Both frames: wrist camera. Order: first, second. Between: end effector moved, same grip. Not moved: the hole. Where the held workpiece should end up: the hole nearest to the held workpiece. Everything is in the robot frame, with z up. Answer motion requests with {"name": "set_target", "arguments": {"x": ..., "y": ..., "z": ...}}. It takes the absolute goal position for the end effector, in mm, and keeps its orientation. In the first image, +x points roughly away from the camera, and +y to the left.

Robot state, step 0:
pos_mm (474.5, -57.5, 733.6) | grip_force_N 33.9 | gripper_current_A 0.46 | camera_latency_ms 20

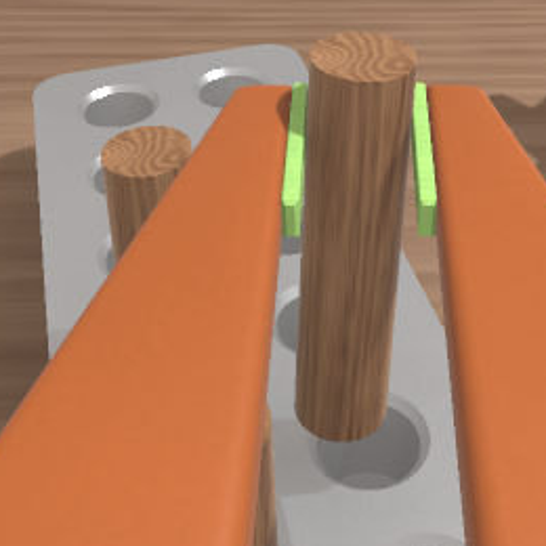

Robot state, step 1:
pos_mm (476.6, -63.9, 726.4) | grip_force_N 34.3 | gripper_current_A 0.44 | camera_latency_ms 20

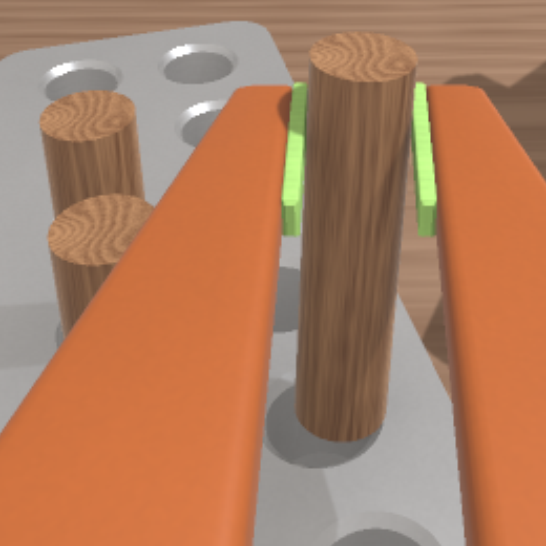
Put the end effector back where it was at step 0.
{"name": "set_target", "arguments": {"x": 474.5, "y": -57.5, "z": 733.6}}
